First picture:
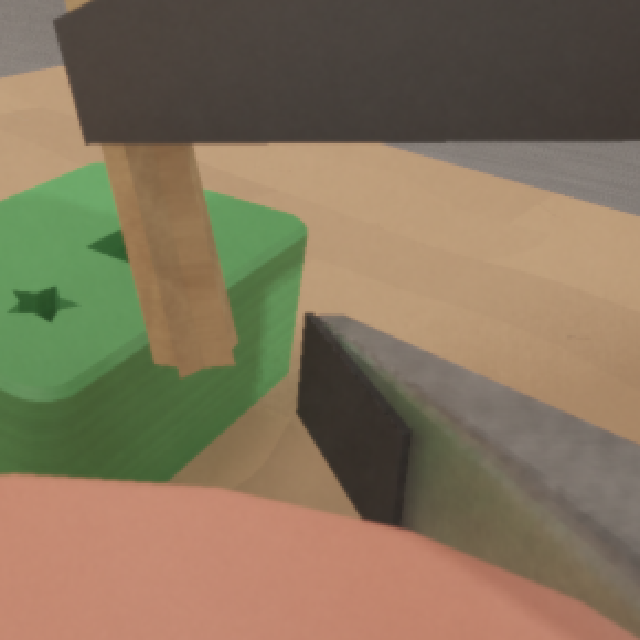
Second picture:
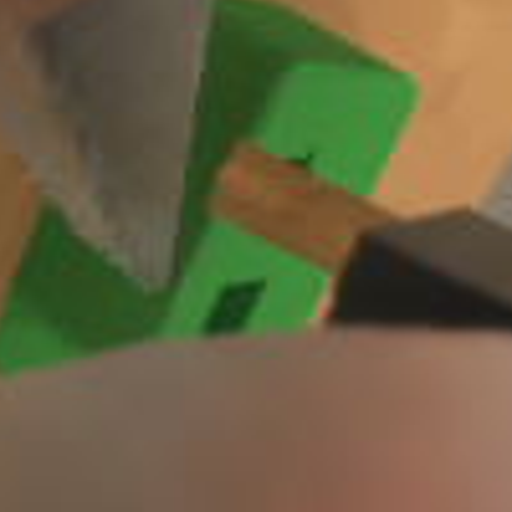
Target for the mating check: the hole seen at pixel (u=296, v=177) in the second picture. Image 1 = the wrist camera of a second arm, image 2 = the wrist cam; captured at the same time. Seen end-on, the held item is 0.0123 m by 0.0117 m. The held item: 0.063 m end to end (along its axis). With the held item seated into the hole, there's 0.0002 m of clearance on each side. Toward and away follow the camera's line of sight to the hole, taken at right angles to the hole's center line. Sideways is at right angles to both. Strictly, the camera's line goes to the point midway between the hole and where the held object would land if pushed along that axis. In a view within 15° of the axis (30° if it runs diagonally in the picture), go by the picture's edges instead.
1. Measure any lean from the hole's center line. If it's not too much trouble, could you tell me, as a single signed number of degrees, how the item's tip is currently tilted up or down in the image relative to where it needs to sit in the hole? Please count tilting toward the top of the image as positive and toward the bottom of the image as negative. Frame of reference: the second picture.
-7°
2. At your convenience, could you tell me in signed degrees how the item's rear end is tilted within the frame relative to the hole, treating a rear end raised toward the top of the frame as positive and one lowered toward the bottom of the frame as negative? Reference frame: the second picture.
+7°
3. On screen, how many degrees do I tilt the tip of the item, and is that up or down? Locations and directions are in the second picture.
7°, up
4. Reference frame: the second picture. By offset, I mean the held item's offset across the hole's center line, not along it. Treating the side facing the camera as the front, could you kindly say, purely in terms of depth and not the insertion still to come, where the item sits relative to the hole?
In front of it
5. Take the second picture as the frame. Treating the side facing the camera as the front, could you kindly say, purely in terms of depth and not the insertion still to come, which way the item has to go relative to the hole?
Toward the back
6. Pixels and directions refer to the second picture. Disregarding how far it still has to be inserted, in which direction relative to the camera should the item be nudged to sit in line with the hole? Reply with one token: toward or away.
away
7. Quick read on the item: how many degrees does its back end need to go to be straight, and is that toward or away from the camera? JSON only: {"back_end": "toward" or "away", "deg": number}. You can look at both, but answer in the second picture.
{"back_end": "toward", "deg": 18}
